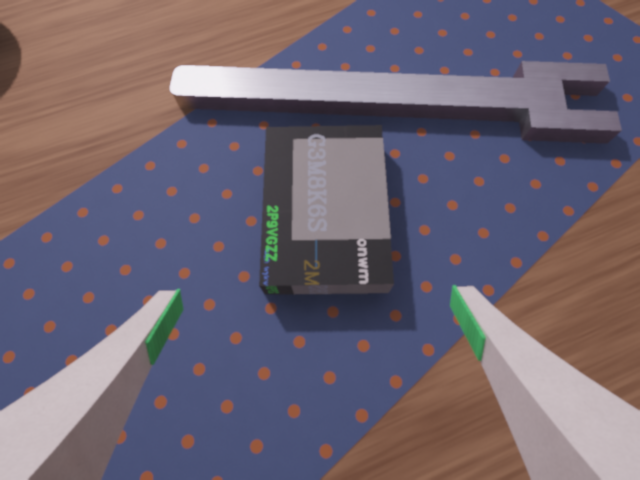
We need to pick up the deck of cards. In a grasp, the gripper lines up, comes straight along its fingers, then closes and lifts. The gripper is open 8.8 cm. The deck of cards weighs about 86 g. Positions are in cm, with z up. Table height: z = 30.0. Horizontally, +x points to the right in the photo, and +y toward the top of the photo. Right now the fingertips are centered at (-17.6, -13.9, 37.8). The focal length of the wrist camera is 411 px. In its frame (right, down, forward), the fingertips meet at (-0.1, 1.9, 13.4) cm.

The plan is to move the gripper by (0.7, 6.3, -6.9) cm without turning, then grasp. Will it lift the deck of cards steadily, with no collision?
Yes

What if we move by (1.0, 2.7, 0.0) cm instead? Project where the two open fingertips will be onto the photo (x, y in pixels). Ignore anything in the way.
(219, 223) and (471, 220)

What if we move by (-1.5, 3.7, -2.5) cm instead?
(175, 224) and (386, 221)

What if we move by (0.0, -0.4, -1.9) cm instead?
(197, 320) and (437, 317)

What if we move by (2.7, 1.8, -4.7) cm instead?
(280, 282) and (476, 279)

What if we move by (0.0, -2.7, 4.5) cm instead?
(93, 382) and (530, 377)

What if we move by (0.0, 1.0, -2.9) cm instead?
(208, 291) and (427, 288)

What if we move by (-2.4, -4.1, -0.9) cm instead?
(101, 434) and (381, 431)

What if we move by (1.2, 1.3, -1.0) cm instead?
(229, 269) and (473, 265)
